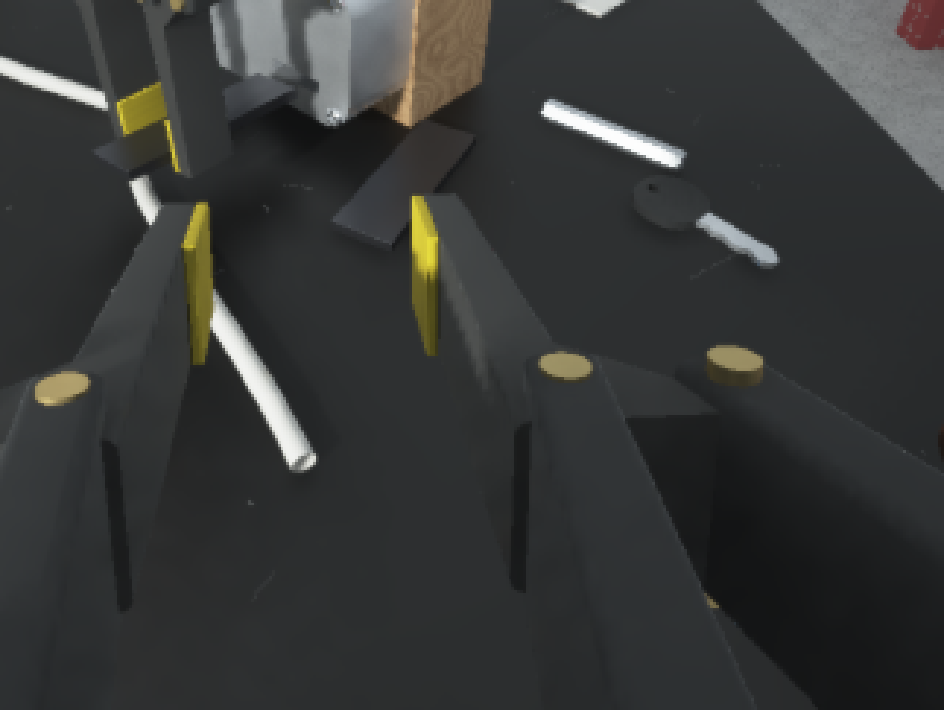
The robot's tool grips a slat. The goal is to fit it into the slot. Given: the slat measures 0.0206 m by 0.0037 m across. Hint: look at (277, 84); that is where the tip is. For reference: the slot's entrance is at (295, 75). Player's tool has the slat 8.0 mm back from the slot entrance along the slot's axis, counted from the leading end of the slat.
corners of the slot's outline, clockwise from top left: (272, 57), (318, 81), (318, 94), (273, 70)
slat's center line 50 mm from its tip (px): (152, 146)
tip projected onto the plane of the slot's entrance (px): (295, 76)

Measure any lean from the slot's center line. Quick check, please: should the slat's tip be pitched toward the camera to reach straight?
No

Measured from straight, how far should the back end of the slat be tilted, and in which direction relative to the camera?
3°, toward the camera

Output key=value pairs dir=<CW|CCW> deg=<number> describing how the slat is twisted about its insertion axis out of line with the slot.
dir=CCW deg=10

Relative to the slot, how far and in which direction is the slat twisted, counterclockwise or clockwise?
It's twisted 10° counterclockwise.

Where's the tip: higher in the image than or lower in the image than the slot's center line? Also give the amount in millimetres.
0 mm
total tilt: 3°
